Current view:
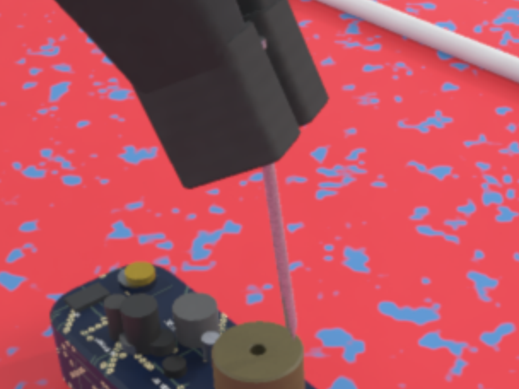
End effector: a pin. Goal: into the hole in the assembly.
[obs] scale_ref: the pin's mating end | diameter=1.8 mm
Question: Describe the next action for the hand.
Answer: Tilt the pin's back end 6 degrees right and 10 degrees closer to the camera, pivoting on its leading end. Move the pin 5.4 mm left. Then slide it straight in.

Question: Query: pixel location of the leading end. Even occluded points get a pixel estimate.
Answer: x=293, y=339

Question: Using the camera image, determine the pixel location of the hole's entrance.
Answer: x=257, y=349

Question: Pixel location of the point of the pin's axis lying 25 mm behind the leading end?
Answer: x=270, y=185

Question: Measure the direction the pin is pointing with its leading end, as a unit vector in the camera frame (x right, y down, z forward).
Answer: [0.10, 0.85, 0.53]

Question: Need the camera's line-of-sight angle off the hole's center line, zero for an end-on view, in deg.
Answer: 48 degrees

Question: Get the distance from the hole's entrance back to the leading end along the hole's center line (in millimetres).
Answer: 1.6 mm

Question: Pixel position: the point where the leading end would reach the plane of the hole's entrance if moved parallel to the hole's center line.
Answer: x=293, y=347

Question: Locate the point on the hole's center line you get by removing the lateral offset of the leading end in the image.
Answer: x=257, y=340
